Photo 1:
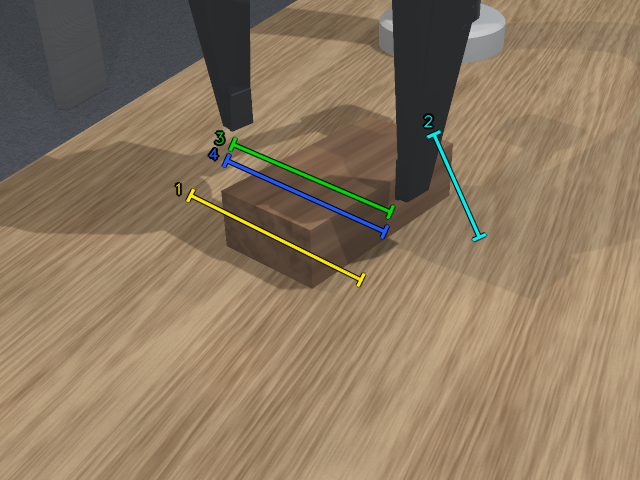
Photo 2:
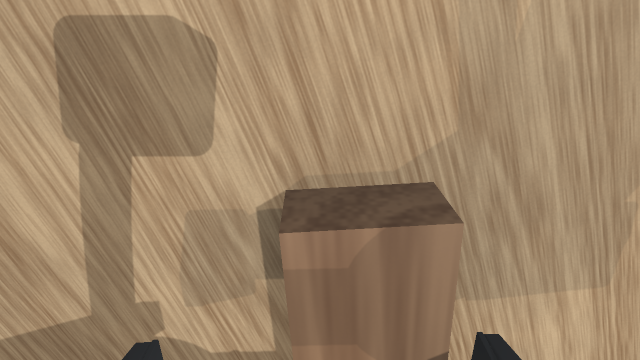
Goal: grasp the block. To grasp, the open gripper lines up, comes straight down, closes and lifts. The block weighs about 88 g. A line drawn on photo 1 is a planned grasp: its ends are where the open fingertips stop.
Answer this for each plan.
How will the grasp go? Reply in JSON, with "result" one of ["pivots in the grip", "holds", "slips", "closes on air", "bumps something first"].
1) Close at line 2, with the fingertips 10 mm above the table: {"result": "slips"}
